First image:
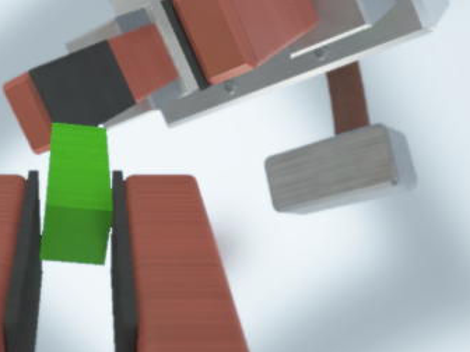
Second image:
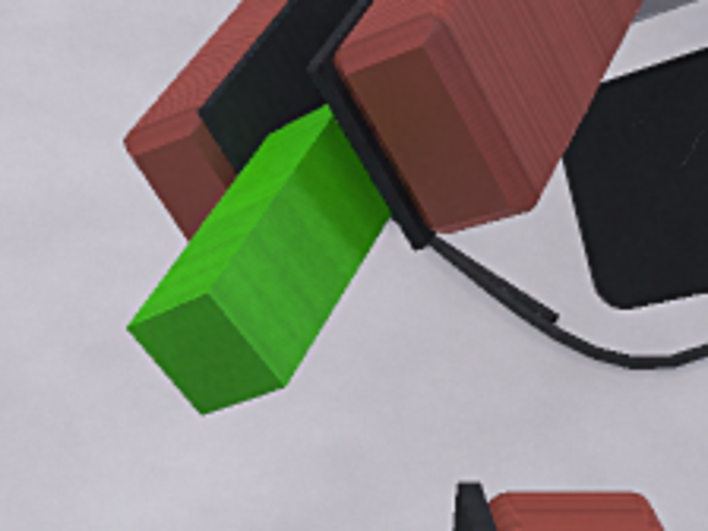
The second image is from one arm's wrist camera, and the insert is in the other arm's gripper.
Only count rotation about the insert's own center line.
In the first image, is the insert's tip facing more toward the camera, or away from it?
Away

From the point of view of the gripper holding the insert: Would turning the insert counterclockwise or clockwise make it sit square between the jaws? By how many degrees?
6° counterclockwise

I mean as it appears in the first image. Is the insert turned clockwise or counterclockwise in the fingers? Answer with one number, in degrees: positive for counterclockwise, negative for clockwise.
-6

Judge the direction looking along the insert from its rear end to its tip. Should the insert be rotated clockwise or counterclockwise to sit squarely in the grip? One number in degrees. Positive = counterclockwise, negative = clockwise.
+6

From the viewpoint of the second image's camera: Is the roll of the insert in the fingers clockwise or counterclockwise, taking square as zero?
Counterclockwise
